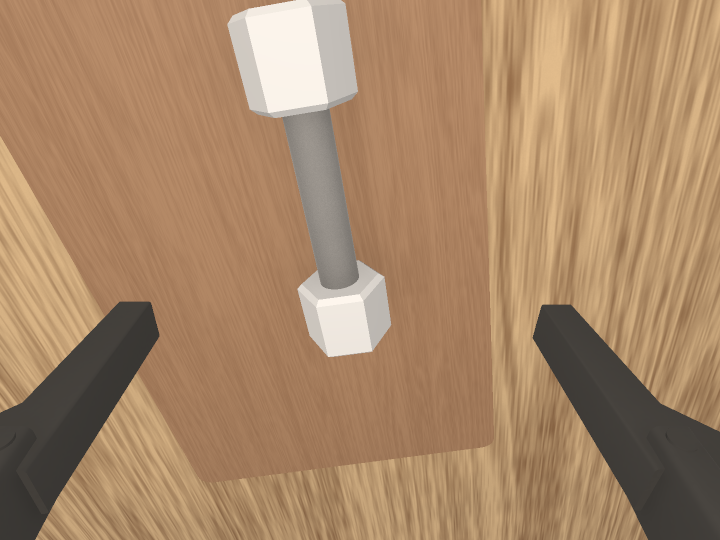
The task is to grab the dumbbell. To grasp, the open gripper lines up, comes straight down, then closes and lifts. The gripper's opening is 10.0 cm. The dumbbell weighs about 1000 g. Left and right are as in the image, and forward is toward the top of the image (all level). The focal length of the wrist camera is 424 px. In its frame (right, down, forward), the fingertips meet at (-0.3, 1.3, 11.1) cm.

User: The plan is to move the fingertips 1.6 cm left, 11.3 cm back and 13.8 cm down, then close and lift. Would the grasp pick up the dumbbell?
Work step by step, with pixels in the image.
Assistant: Open fingertips: (254, 335) and (402, 335)
Their height above the table: 1.8 cm
Way in: clear.
The fingers overlap it by 2.8 cm from their tips.
They meet a corner or a slope.
That's too steep for friction to hold.
Answer: No.

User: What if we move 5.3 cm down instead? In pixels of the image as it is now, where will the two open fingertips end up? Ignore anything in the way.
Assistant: (213, 234) and (483, 238)

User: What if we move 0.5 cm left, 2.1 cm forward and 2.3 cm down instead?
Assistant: (152, 210) and (504, 214)

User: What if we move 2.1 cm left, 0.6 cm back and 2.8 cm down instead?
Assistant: (128, 285) and (436, 287)

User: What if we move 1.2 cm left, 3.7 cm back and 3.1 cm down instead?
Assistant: (181, 352) and (453, 353)
